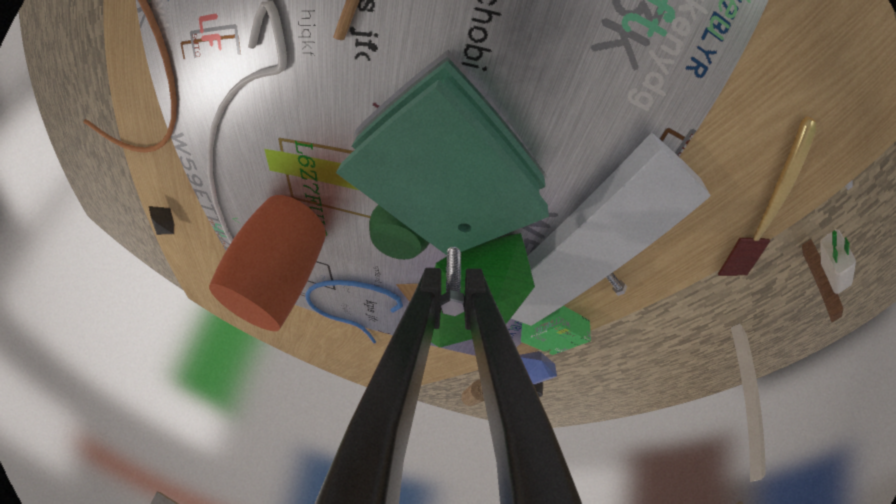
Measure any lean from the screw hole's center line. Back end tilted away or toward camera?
toward
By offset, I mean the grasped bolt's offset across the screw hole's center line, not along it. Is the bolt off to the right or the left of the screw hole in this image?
The left
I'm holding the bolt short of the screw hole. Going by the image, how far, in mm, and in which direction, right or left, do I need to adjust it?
4 mm, right
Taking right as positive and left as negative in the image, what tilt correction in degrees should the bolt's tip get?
5°
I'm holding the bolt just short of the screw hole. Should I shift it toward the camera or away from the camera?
I should shift it toward the camera.
